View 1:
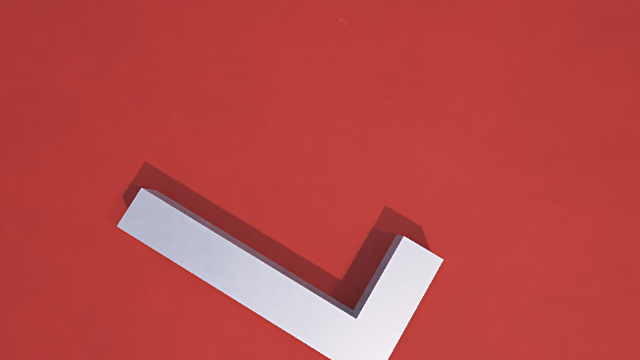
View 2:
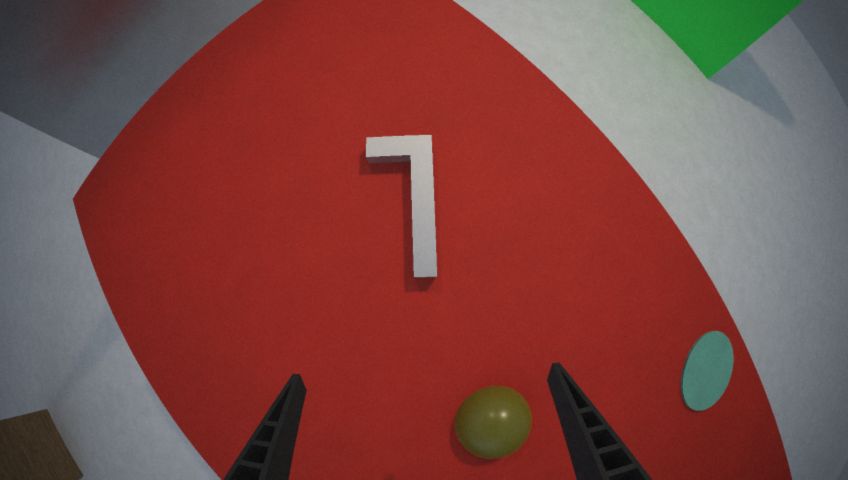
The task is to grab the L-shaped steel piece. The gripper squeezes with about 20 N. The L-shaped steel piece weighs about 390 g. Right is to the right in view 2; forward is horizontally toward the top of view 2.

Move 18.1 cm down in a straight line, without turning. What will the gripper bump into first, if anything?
The table
